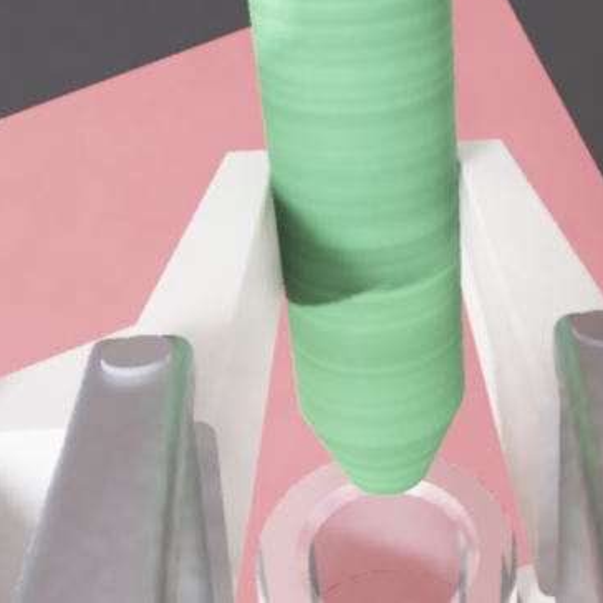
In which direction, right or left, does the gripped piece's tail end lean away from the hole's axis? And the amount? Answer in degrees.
2° left
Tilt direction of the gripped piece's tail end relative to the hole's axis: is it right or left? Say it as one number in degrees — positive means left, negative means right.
2
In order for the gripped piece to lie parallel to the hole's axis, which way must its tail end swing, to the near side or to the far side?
near side
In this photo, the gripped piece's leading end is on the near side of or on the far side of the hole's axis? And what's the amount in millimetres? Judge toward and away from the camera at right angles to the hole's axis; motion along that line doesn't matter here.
4.4 mm to the far side
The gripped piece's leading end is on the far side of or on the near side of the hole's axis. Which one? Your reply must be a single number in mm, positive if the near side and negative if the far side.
-4.4
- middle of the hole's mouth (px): [387, 548]
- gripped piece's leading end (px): [387, 466]
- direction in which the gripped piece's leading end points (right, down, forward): [0.05, 0.90, 0.43]
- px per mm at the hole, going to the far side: 6.6
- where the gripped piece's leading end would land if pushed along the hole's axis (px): [389, 520]
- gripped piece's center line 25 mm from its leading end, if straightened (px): [381, 314]
